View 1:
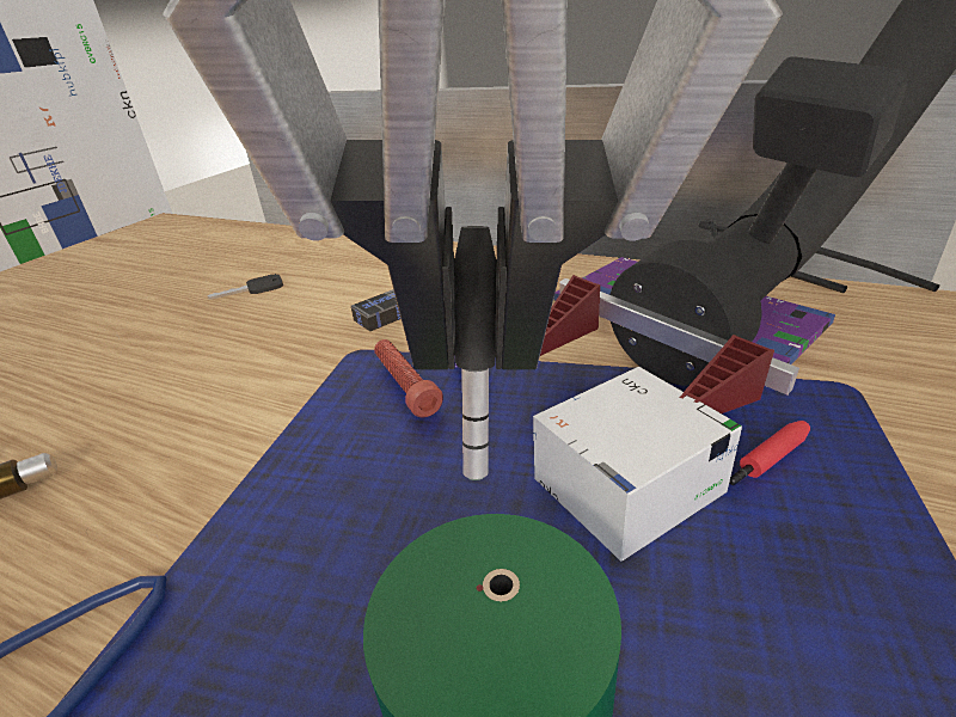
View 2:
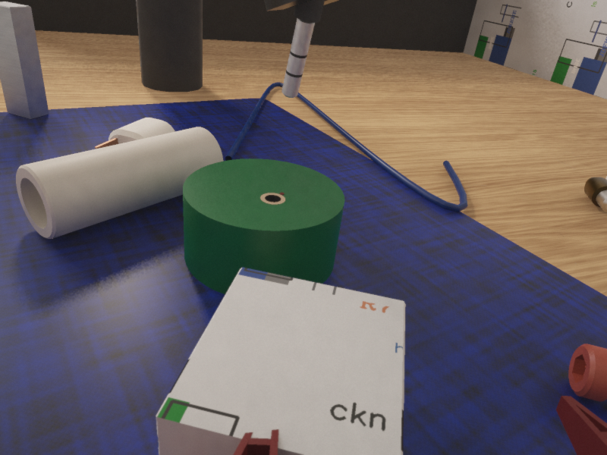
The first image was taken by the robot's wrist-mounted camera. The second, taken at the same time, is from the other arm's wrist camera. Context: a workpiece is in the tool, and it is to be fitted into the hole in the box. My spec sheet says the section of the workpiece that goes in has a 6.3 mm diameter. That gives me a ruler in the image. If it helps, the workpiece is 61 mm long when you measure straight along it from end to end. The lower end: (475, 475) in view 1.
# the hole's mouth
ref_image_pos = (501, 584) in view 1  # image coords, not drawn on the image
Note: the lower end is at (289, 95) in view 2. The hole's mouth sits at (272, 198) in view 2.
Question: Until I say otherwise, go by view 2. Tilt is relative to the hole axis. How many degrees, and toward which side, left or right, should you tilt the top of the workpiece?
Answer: 6.8 degrees, left
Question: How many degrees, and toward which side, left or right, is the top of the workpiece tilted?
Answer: 6.8 degrees, right
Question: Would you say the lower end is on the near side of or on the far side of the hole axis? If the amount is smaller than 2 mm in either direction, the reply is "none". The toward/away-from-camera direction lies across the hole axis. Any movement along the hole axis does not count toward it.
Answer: Far side
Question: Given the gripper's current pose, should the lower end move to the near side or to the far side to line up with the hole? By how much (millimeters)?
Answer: 3.0 mm to the near side
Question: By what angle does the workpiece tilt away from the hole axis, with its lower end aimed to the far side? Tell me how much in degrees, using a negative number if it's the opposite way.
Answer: 12.4
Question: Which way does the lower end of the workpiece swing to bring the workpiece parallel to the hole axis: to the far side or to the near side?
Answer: Near side
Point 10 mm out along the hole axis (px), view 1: (499, 562)
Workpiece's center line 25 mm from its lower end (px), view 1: (475, 383)
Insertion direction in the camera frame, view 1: [0.07, 0.84, 0.53]
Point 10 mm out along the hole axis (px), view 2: (274, 177)
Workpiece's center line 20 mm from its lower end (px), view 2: (300, 45)
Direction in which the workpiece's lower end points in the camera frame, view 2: [-0.22, 0.72, 0.66]
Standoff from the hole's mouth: 44.2 mm
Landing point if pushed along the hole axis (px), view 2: (279, 196)
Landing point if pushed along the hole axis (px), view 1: (486, 585)
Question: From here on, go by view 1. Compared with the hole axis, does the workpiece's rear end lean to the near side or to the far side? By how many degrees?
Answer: 13.3 degrees to the far side
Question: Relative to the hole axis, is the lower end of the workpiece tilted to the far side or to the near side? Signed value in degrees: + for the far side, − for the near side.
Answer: -13.3
